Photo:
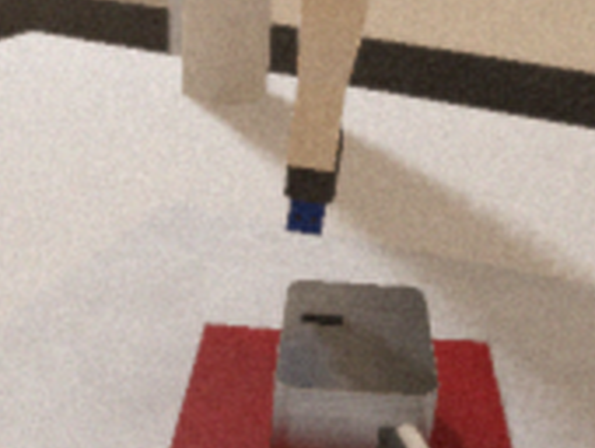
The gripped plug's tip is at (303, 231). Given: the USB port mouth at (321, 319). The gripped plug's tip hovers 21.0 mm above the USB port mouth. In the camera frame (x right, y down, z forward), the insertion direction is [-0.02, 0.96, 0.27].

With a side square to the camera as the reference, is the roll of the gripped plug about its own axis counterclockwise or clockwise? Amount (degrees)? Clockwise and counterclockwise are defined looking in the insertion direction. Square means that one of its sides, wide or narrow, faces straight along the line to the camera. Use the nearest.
Unclear from this view: probably between 22 degrees clockwise and 22 degrees counterclockwise. I'd look again from closer, or from another side.

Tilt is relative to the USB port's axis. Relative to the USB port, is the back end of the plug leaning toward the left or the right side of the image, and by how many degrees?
Toward the right side, 5 degrees

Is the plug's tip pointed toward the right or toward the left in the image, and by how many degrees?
Toward the left, 5°

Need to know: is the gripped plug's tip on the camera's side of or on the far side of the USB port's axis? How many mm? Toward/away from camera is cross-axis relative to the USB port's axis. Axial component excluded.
Unclear from this view: somewhere between 14 mm to the far side and 24 mm to the far side. I'd look again from closer, or from another side.

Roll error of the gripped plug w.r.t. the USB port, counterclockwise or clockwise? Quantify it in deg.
Hard to tell from this view: somewhere between 37 degrees clockwise and 7 degrees counterclockwise. I'd look again from closer, or from another side.
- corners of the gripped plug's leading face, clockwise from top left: (285, 226), (321, 231), (321, 236), (284, 231)
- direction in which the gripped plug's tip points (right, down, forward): [-0.10, 0.96, 0.27]
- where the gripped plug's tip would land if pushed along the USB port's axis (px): (299, 288)
